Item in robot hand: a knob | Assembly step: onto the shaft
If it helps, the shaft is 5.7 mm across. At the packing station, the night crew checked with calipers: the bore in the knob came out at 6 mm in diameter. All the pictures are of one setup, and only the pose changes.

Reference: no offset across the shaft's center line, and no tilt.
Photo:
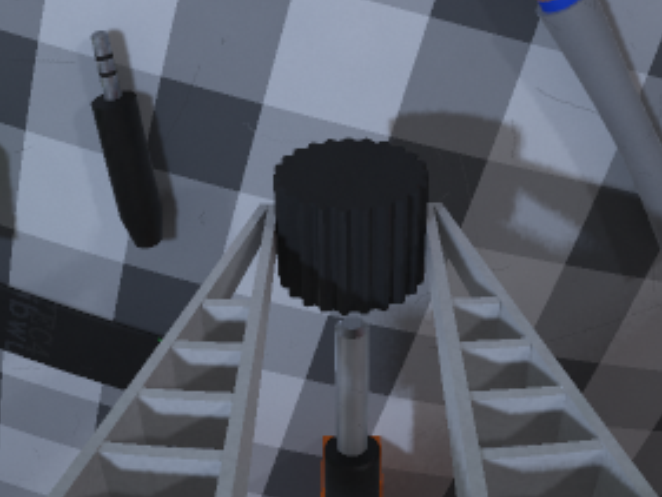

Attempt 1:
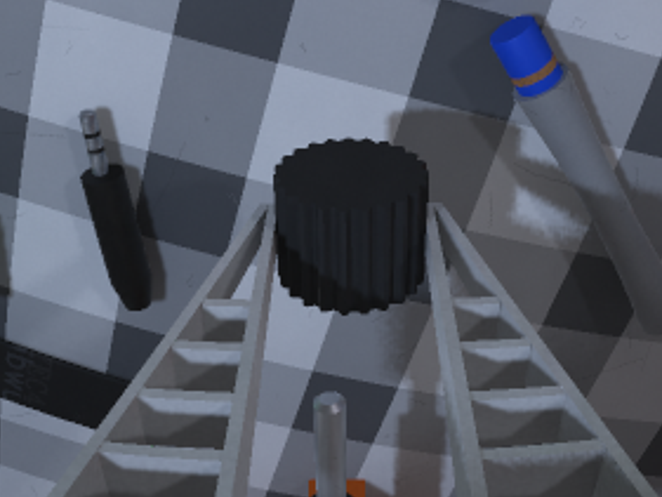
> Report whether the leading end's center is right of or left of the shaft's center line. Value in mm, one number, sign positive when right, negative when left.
3.9

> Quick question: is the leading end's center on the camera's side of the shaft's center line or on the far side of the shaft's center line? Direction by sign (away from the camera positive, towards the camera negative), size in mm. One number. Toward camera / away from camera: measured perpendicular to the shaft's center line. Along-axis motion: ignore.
1.5

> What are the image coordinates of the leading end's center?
[351, 270]

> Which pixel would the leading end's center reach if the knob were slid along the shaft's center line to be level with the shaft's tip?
[351, 392]

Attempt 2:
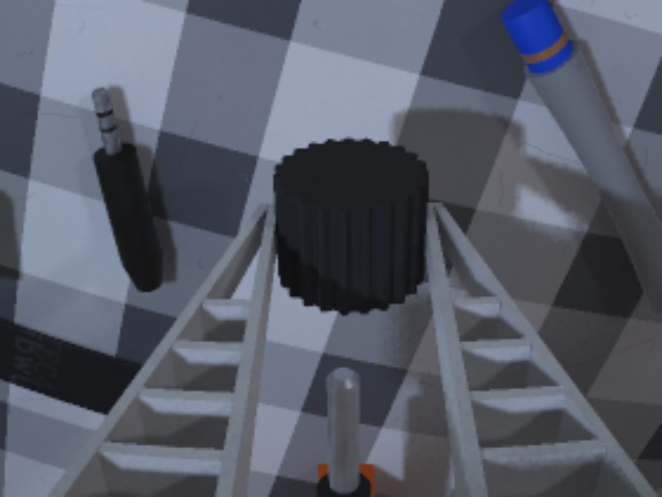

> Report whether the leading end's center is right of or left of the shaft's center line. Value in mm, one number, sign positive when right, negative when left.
1.5

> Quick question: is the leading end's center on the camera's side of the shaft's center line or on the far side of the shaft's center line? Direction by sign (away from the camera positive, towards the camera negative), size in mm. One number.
-0.9

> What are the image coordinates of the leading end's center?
[351, 270]

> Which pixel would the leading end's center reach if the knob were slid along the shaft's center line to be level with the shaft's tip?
[351, 377]

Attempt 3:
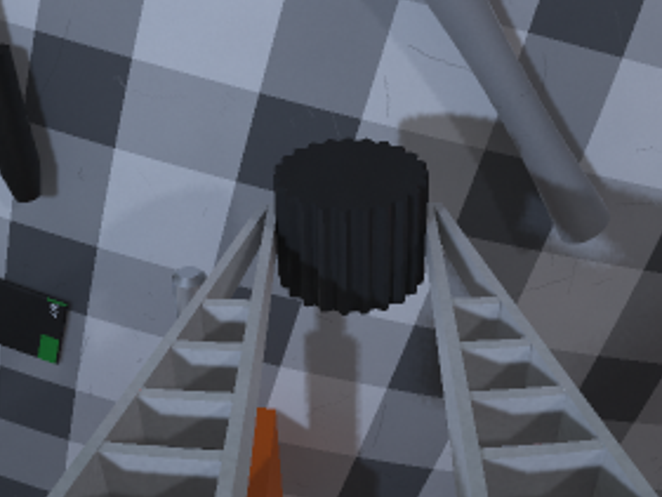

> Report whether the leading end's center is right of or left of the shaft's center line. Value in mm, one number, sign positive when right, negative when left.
25.7

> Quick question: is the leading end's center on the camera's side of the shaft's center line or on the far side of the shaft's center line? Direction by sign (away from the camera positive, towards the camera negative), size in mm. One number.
-3.5

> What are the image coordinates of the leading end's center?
[351, 270]

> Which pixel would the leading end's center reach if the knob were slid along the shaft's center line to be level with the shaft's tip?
[351, 276]
